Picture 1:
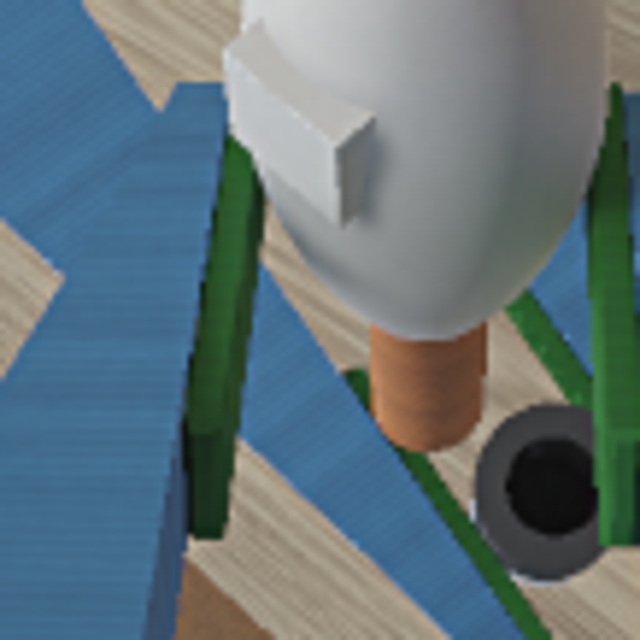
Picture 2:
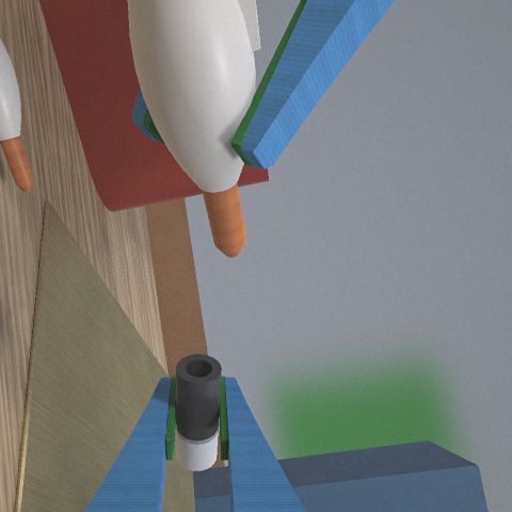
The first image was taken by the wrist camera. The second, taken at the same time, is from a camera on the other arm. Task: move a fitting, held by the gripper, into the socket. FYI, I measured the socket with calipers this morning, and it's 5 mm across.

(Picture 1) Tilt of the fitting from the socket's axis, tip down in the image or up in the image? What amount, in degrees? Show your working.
Tip at (428, 425)
30 mm back along its center line: (425, 50)
If it were straight, that would be at (421, 347)
The difference has a component of 304.9 px up in the image
At about 29.47 px/mm, that's 304.9 / 29.47 = 10.3 mm
Its back end leans asin(10.3 / 30) = 20° that way, so its tip points down in the image
Final answer: down, 20 degrees

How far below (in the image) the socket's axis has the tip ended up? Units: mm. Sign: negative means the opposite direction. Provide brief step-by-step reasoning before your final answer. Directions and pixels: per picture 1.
Tip at (428, 425), socket at (554, 486)
Gap along the axis ≈ 26.1 mm
Pushed straight in, it lands at (432, 469)
Its miss has a component of 16.6 px up in the image
Scale that way ≈ 20.21 px/mm
Offset = 16.6 / 20.21 = 0.8 mm
Final answer: -0.8

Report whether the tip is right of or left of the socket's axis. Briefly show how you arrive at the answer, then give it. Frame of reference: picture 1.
Tip at (428, 425), socket at (554, 486)
Gap along the axis ≈ 26.1 mm
Pushed straight in, it lands at (432, 469)
Its miss has a component of 121.7 px left
Scale that way ≈ 19.6 px/mm
Offset = 121.7 / 19.6 = 6.2 mm
Final answer: left

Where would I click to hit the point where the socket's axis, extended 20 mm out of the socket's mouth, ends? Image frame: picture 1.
(569, 456)

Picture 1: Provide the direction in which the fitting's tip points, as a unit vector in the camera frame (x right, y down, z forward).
[0.00, 0.62, 0.78]

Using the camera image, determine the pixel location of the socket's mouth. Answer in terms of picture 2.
(198, 368)

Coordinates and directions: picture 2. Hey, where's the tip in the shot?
(232, 252)

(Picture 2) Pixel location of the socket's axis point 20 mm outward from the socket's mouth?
(201, 272)

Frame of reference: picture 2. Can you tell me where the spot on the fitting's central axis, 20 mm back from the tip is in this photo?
(209, 134)

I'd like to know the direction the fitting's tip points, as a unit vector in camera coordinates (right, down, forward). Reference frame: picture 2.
[0.18, 0.64, 0.75]

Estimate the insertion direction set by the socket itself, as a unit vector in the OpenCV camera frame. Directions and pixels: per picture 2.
[-0.03, 0.84, 0.54]

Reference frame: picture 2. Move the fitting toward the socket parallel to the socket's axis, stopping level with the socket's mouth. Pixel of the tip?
(224, 384)
